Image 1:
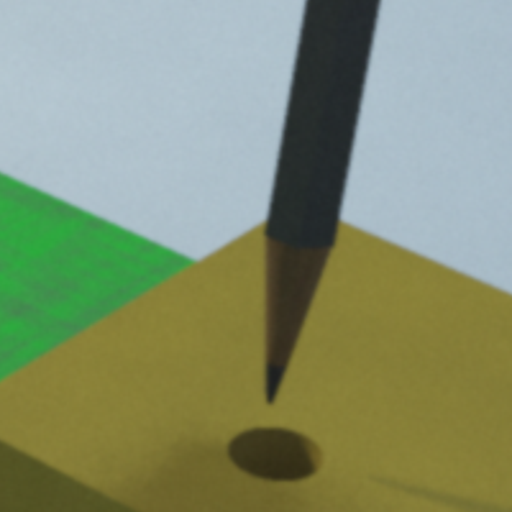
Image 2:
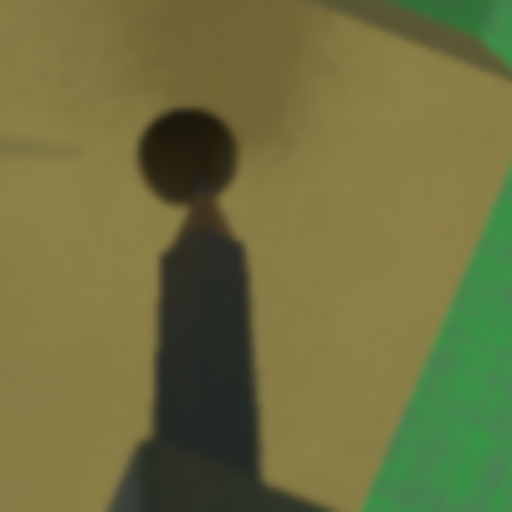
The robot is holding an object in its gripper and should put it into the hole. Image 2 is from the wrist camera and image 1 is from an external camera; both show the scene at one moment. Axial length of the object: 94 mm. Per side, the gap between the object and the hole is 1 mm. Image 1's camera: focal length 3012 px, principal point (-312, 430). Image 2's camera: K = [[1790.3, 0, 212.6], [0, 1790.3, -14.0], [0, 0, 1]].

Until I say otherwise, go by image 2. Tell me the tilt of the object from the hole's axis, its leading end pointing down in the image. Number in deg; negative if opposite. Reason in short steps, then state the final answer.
Leading end at (204, 184)
50 mm back along its center line: (207, 407)
If it were straight, that would be at (219, 330)
The difference has a component of 78.9 px down in the image
At about 11.65 px/mm, that's 78.9 / 11.65 = 6.8 mm
Its back end leans asin(6.8 / 50) = 8° that way, so its leading end points up in the image
Final answer: -8
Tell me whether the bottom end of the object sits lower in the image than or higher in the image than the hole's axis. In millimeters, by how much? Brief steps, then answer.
Leading end at (204, 184), hole at (187, 157)
Gap along the axis ≈ 6.2 mm
Pushed straight in, it lands at (203, 171)
Its miss has a component of 13.9 px down in the image
Scale that way ≈ 8.63 px/mm
Offset = 13.9 / 8.63 = 1.6 mm
Final answer: Lower, 1.6 mm
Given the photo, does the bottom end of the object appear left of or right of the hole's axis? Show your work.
Leading end at (204, 184), hole at (187, 157)
Gap along the axis ≈ 6.2 mm
Pushed straight in, it lands at (203, 171)
Its miss has a component of 16.3 px right
Scale that way ≈ 8.82 px/mm
Offset = 16.3 / 8.82 = 1.8 mm
Final answer: Right
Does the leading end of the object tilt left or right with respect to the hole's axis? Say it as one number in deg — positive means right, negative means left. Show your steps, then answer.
Leading end at (204, 184)
50 mm back along its center line: (207, 407)
If it were straight, that would be at (219, 330)
The difference has a component of 12.1 px left
At about 12.09 px/mm, that's 12.1 / 12.09 = 1.0 mm
Its back end leans asin(1.0 / 50) = 1° that way, so its leading end points right
Final answer: +1
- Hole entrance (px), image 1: (275, 453)
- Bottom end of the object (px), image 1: (269, 402)
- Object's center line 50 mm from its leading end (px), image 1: (340, 17)
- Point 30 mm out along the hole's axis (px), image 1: (304, 245)
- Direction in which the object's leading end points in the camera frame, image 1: [-0.07, 0.88, 0.46]
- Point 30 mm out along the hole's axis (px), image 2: (191, 227)
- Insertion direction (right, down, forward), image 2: [-0.03, -0.13, 0.99]
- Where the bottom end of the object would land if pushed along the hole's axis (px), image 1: (264, 443)
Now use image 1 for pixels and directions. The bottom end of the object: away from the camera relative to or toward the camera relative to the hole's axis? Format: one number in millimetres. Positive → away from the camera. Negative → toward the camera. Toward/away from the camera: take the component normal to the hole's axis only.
+1.9
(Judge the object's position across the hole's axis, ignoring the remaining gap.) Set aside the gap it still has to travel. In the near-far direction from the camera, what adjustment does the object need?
Move it nearer the camera.
